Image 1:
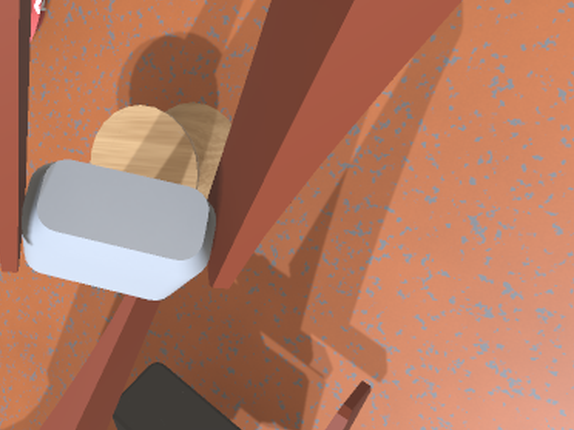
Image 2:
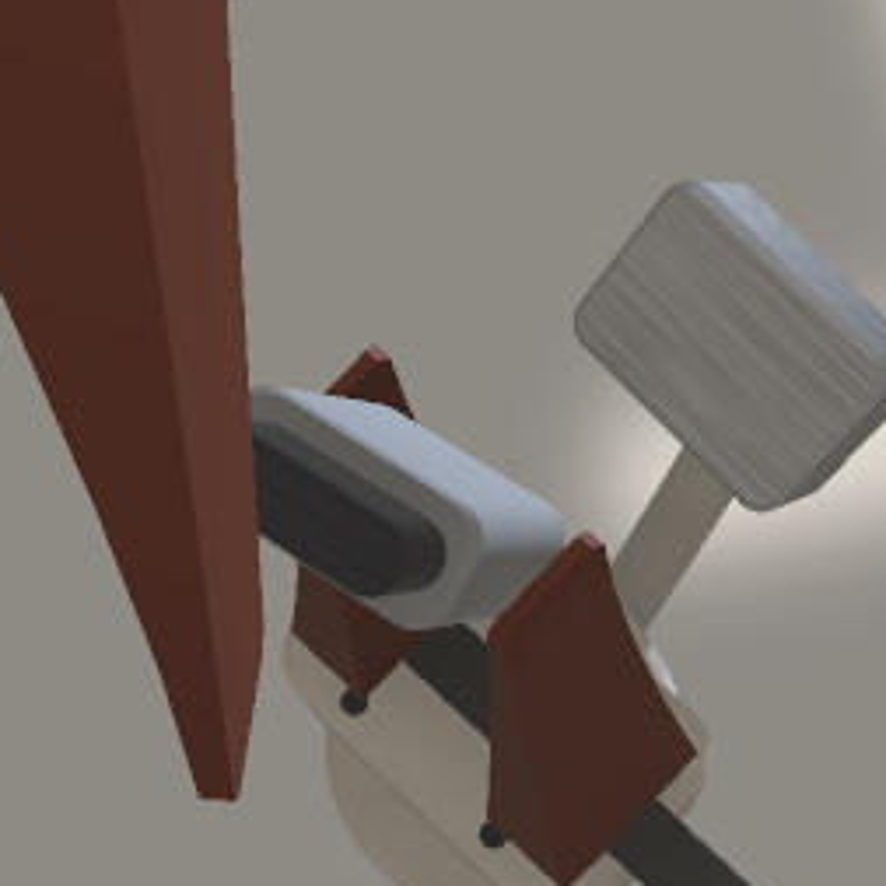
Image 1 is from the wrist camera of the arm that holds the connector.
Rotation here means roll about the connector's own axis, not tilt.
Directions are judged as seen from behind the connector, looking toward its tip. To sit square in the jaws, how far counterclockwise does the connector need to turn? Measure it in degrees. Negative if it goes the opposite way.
9.6
